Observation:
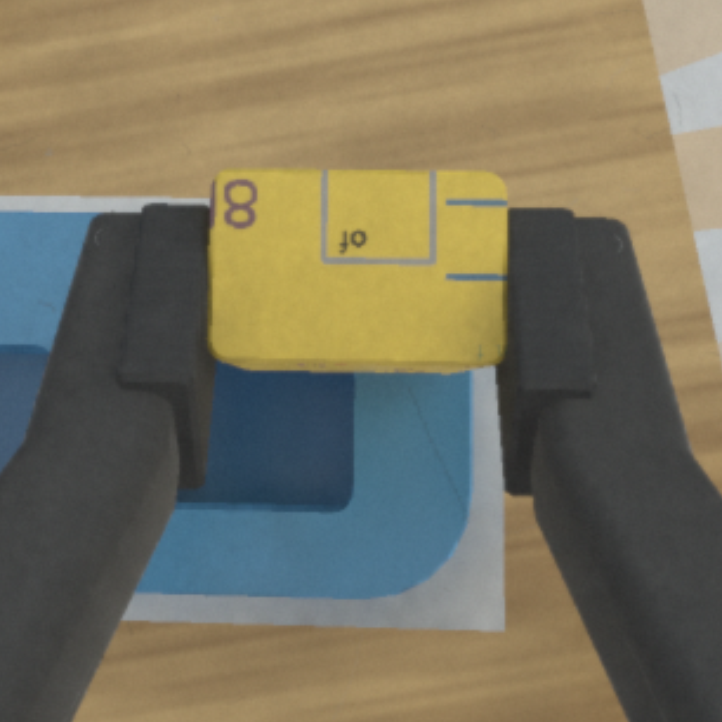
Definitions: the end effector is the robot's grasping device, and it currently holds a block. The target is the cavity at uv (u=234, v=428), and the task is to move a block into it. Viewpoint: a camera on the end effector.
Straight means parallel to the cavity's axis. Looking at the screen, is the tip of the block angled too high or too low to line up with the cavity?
Too high

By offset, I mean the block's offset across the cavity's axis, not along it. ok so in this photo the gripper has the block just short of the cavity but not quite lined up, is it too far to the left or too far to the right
too far to the right

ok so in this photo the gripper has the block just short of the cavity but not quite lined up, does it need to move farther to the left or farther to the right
farther to the left

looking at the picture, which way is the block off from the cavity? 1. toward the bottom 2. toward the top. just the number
2

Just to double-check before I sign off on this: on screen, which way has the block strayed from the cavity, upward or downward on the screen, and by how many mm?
Upward, 13.4 mm

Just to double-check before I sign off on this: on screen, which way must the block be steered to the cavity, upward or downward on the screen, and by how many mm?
Downward, 13.4 mm
